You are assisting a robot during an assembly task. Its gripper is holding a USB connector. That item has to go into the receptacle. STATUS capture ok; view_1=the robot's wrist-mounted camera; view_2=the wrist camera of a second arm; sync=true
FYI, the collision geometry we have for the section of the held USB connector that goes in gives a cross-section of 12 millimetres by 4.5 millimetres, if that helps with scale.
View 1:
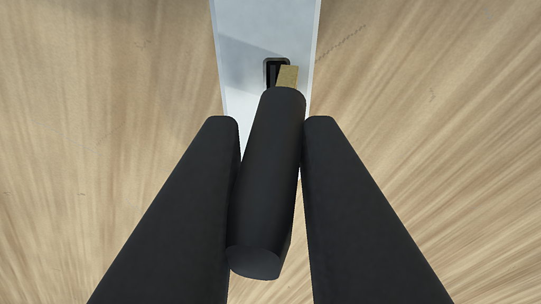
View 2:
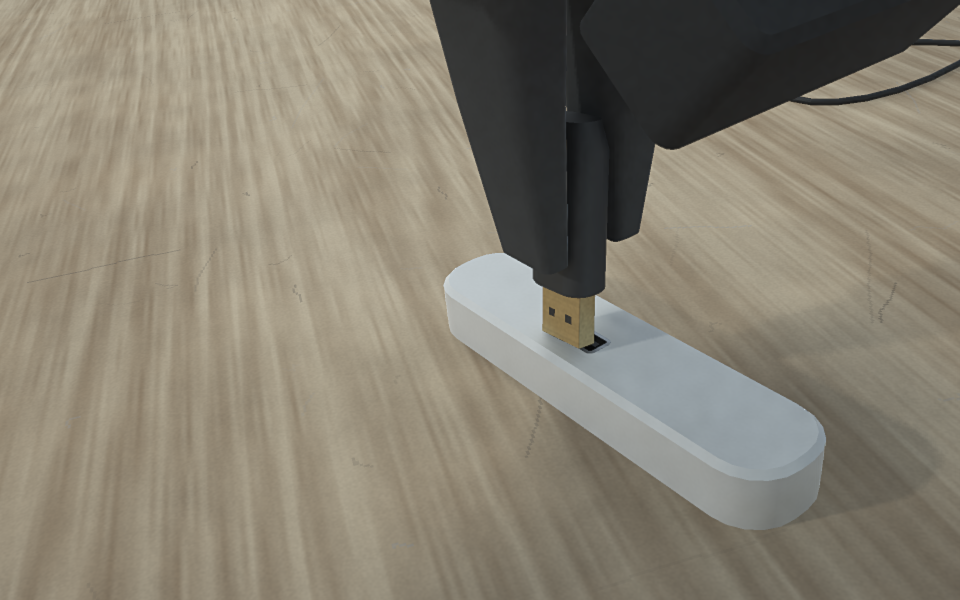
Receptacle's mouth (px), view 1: (276, 83)
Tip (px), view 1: (288, 85)
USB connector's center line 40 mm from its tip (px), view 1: (261, 222)
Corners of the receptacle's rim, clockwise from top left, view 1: (266, 60), (286, 60), (285, 104), (266, 104)
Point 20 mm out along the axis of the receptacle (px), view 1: (277, 130)
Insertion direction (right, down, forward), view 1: [0.00, -0.67, 0.74]
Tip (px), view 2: (567, 337)
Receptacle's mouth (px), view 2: (578, 335)
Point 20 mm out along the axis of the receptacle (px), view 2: (575, 254)
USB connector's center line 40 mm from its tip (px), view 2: (570, 152)
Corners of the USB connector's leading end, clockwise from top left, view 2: (541, 331), (557, 326), (594, 343), (578, 349)
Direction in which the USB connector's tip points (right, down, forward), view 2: [0.02, 0.93, 0.38]
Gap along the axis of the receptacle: 1.0 mm
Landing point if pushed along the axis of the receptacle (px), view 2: (567, 341)
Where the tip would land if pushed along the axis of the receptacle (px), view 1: (288, 83)
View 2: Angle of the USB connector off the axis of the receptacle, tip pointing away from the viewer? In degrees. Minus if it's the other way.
-10.0
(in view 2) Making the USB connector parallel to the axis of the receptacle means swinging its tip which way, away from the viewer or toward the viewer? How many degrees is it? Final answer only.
Away, 10.0°
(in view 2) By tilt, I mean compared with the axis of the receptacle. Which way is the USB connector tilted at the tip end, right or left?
Left
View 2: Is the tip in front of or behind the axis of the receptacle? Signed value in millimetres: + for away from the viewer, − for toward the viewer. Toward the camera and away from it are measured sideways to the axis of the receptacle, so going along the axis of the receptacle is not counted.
-2.2
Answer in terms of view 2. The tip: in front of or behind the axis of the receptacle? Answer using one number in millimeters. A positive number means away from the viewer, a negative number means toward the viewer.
-2.2
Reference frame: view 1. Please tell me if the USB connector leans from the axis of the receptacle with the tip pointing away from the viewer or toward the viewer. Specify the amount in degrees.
Toward, 4.7°
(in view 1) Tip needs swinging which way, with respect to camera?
Away from the camera.
